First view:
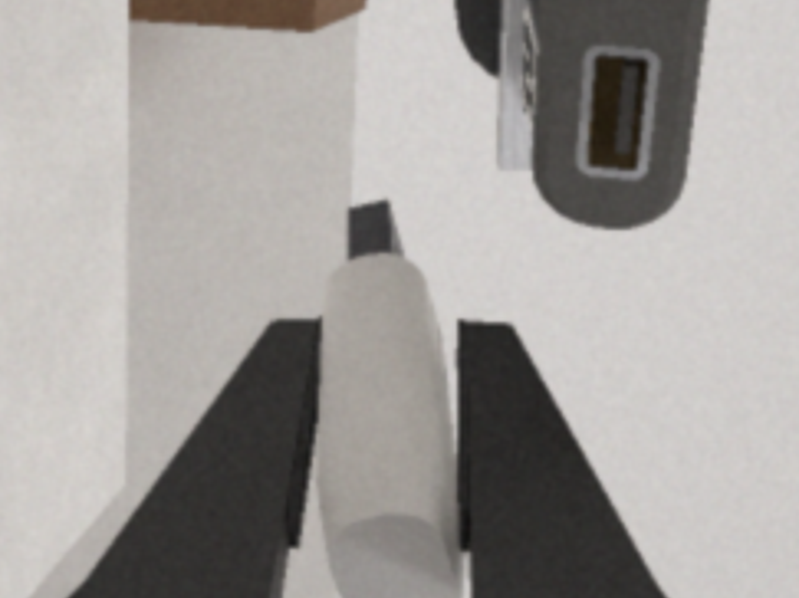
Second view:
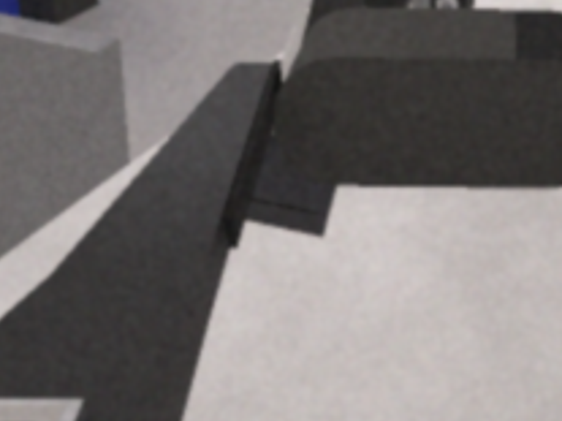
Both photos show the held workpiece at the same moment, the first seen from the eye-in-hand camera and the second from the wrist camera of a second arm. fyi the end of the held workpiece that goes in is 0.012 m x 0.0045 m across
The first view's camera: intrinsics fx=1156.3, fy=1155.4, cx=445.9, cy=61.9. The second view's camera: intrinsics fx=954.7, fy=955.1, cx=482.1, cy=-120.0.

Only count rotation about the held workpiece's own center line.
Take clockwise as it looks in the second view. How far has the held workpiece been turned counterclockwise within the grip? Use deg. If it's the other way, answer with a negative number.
-13
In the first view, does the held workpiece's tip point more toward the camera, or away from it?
Away
